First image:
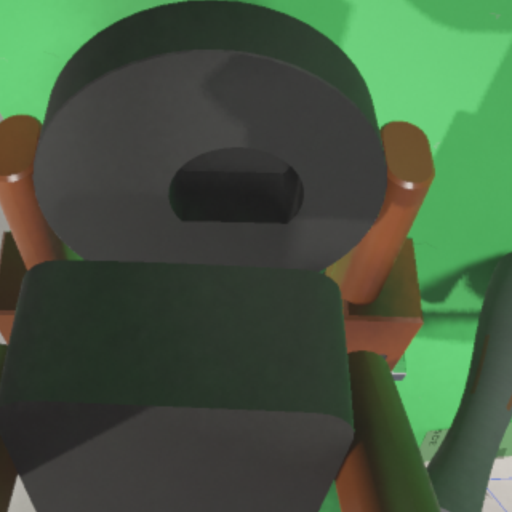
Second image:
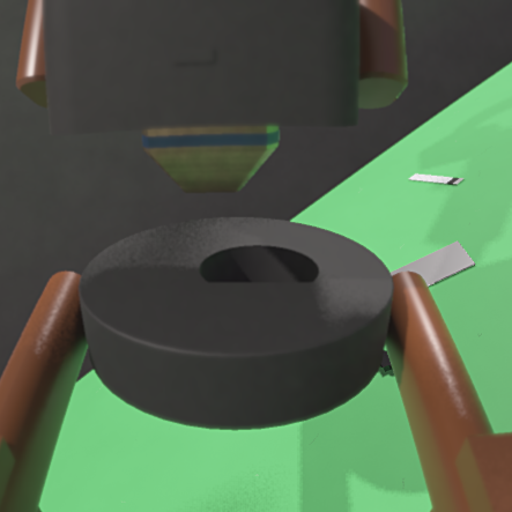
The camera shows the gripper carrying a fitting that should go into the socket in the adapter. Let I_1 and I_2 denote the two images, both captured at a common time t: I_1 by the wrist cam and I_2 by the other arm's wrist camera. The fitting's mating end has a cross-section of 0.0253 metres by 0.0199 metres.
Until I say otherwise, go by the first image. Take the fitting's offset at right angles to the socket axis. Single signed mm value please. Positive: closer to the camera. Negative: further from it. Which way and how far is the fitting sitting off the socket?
-4.9

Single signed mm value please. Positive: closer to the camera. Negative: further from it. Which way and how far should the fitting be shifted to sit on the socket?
4.9

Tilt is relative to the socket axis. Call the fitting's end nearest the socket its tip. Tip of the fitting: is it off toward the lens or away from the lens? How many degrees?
Away from the lens, 3.3°

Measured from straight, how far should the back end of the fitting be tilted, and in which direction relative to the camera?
3.3°, away from the camera

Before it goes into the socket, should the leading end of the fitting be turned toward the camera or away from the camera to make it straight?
toward

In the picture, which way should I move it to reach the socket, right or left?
right

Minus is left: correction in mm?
9.5 mm

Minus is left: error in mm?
-9.5 mm
